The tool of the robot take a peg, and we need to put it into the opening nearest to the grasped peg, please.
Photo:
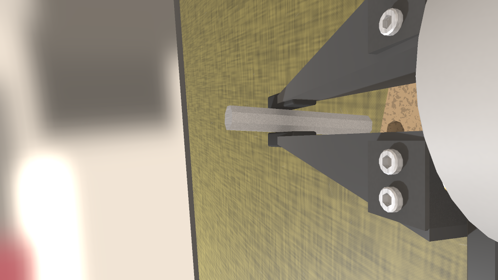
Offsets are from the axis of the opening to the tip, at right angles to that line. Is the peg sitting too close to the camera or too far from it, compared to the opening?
Too close
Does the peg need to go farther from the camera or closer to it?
Farther from the camera, by 2.5 mm.
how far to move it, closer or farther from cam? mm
farther, 2.5 mm
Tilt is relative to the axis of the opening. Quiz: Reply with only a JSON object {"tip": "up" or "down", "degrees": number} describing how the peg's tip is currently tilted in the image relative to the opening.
{"tip": "down", "degrees": 8}
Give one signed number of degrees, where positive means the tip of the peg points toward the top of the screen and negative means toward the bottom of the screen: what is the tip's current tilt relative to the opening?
-8
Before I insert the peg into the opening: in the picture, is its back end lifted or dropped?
Lifted
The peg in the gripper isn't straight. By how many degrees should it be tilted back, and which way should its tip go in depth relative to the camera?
2°, tip away from the camera
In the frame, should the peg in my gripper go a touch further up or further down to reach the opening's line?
down
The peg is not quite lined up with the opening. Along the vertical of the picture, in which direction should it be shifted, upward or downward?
Downward
